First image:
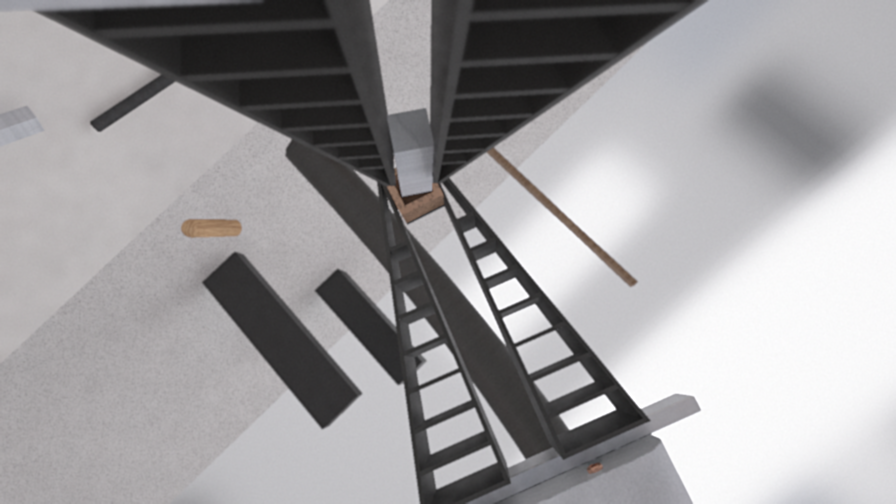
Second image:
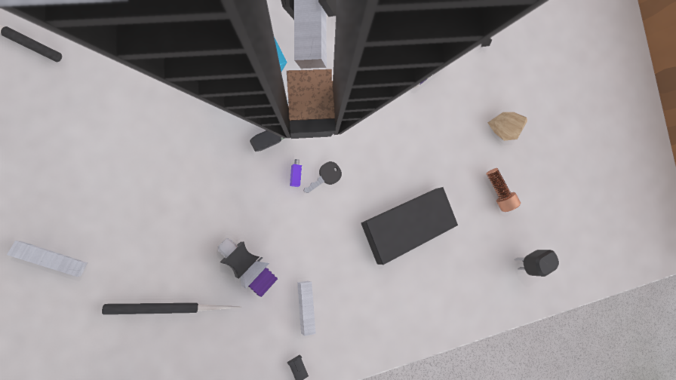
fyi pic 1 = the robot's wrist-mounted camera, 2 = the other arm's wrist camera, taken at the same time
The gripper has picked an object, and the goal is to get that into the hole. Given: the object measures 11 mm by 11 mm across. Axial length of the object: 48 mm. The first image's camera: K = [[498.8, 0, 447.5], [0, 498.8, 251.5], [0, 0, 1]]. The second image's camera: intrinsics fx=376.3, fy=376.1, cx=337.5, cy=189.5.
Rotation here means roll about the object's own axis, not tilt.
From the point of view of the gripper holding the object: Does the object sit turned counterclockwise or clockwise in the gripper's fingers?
counterclockwise
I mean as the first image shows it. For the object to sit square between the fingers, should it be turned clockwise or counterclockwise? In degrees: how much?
clockwise, 7°
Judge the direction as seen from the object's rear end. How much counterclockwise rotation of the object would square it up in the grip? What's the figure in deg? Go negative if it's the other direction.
-7
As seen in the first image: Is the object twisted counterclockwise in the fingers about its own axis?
yes
